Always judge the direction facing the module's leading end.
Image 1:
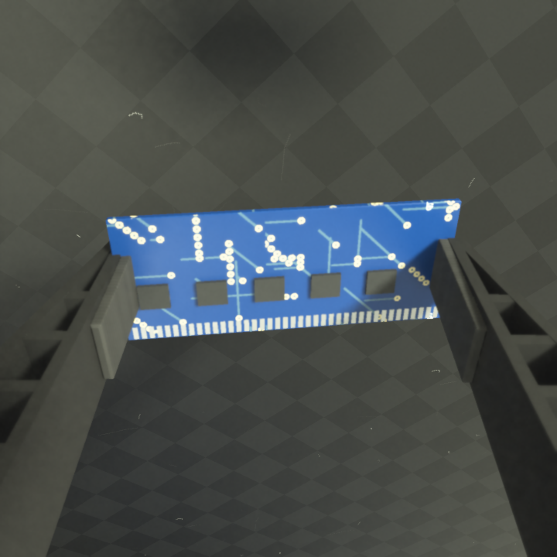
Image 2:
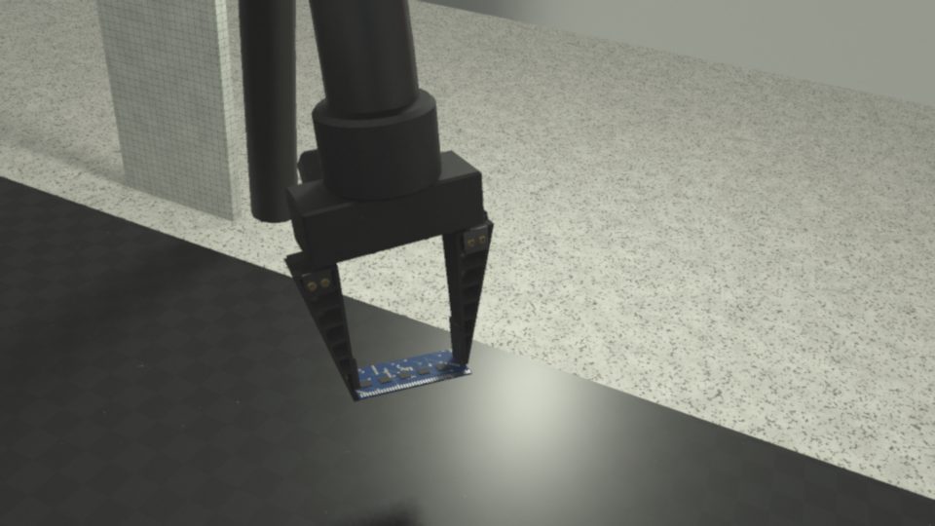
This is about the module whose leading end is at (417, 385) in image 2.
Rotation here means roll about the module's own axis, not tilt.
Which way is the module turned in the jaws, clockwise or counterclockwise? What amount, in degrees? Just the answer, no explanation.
clockwise, 7 deg
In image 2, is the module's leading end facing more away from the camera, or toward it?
toward
